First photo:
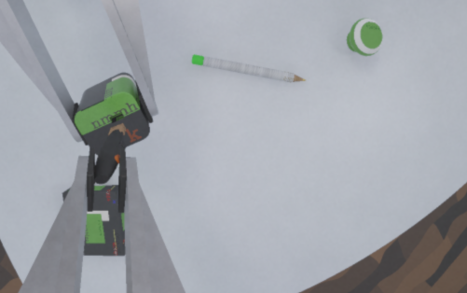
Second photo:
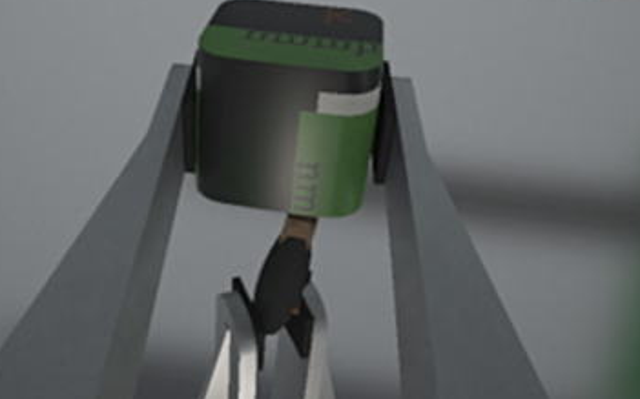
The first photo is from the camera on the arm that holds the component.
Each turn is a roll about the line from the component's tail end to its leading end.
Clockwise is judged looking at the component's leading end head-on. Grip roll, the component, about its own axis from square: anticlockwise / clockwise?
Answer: Clockwise

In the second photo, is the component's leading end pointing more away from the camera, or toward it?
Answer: Toward

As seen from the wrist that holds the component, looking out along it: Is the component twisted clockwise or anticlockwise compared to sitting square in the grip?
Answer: Anticlockwise

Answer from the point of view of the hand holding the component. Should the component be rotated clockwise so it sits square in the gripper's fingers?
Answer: Yes
